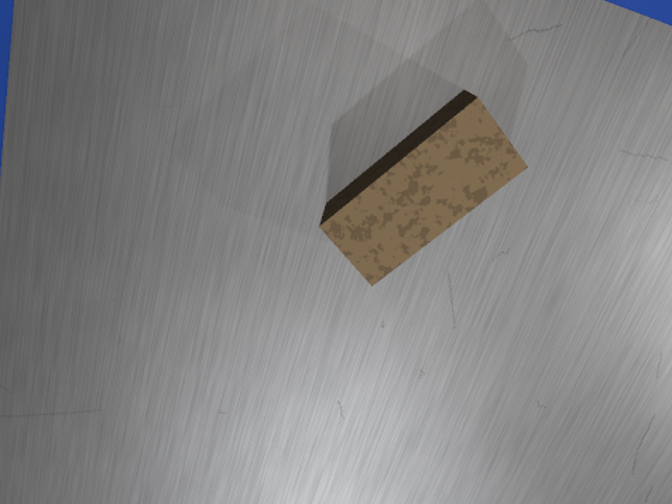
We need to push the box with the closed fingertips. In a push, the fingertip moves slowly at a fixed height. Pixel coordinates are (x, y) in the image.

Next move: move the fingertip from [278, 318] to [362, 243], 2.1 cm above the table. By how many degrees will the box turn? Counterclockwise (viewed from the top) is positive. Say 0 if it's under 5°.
0
